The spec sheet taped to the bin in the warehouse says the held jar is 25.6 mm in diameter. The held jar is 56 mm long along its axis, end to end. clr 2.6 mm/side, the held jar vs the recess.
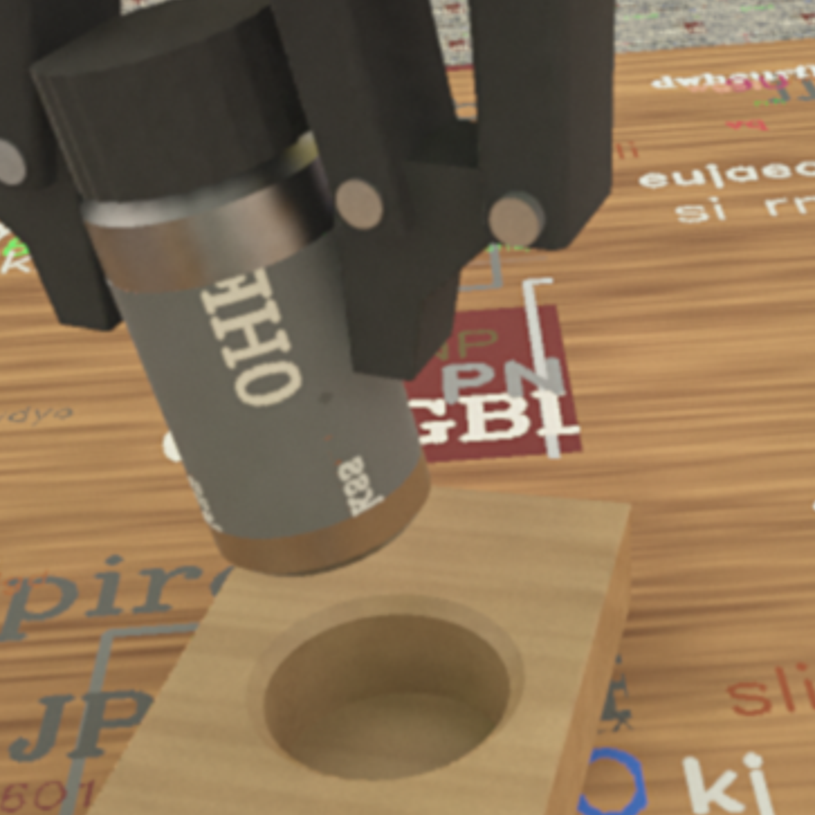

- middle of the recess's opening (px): (385, 680)
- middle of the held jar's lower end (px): (328, 521)
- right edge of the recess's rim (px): (507, 663)
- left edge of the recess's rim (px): (261, 698)
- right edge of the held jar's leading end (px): (418, 495)
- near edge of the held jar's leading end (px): (332, 571)
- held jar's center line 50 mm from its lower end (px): (175, 90)
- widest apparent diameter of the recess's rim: 249 px
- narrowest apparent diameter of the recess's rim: 164 px
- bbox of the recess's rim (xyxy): [261, 602, 508, 769]
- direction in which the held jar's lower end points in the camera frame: [0.24, 0.80, 0.56]
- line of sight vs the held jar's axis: 61.0°
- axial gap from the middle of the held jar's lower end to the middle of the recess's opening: 23.6 mm
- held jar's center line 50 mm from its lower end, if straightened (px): (263, 87)
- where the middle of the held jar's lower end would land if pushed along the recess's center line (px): (350, 676)
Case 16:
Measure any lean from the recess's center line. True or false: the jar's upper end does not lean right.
true
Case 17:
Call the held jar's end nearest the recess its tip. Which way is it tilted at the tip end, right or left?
right
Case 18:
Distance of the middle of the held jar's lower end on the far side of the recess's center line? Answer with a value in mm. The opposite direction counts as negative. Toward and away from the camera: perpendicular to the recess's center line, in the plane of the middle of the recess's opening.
1.7
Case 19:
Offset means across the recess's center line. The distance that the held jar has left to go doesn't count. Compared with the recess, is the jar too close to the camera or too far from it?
Too far
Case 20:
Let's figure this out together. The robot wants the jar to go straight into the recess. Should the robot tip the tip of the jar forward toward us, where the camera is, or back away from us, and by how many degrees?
Back away from us, 5.2 degrees.
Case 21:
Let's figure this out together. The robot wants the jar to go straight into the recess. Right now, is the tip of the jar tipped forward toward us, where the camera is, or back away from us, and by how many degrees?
Forward toward us, 5.2 degrees.
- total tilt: 11.0°
